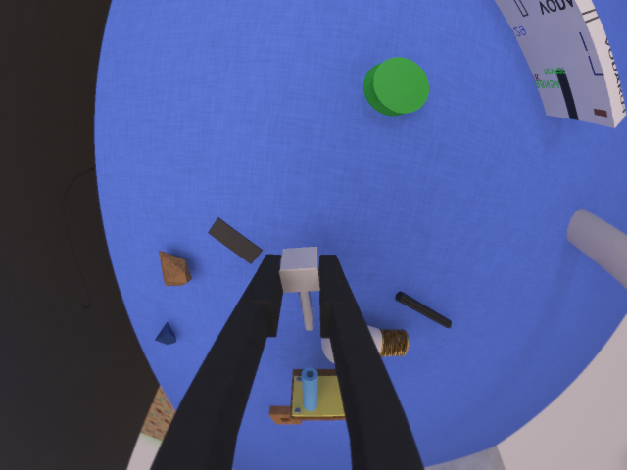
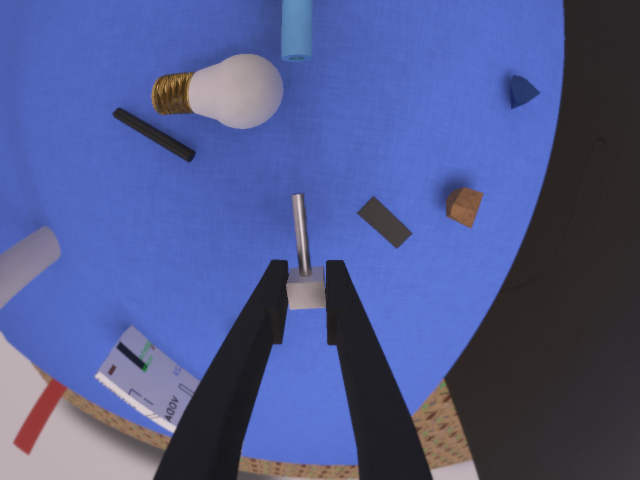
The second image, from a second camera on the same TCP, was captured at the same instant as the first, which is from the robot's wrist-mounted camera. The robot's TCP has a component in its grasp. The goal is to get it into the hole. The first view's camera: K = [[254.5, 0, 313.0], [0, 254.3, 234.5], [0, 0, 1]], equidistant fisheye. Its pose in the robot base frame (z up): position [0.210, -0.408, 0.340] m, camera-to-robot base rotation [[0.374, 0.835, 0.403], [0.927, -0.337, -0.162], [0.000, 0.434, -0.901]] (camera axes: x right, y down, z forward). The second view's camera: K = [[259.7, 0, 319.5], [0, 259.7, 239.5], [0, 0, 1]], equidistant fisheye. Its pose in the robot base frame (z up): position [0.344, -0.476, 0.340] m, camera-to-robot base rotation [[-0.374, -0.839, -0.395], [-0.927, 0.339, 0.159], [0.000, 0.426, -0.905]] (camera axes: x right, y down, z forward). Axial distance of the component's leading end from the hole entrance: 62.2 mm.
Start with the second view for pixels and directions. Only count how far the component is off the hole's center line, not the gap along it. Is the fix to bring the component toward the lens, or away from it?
Away from the lens, 4 mm.
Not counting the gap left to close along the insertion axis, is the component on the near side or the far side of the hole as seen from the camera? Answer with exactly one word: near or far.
near
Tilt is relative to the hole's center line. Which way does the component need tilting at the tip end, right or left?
Right
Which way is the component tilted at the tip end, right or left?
Left
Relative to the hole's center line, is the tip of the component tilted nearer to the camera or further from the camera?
further
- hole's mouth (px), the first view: (309, 374)
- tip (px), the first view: (309, 326)
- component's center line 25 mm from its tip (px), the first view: (305, 300)
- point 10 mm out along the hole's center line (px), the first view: (309, 367)
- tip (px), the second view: (297, 193)
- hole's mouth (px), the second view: (296, 58)
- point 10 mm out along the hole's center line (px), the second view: (296, 79)
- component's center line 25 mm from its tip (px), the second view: (302, 245)
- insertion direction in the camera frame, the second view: [0.00, -0.90, -0.43]
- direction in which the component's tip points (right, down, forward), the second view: [-0.08, -0.94, -0.32]
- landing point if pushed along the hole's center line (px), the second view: (295, 56)
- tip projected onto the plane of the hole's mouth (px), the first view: (310, 377)
